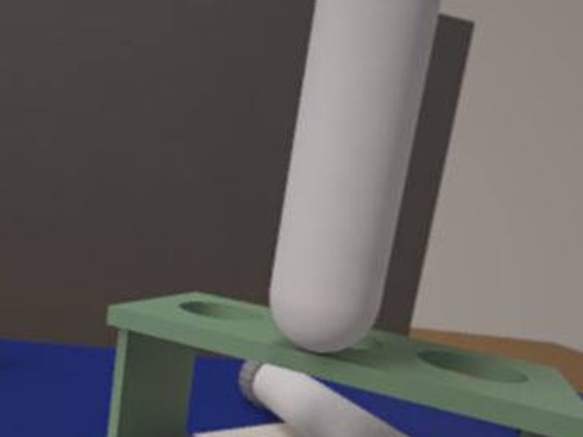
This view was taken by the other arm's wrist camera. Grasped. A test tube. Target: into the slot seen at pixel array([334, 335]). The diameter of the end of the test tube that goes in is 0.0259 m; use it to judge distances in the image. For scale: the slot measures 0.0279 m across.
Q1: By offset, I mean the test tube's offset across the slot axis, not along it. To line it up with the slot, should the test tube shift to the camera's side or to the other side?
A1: the other side
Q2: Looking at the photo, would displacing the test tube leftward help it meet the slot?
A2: No
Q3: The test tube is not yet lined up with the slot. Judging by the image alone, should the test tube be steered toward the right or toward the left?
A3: Toward the right
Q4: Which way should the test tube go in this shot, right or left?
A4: It should go right.
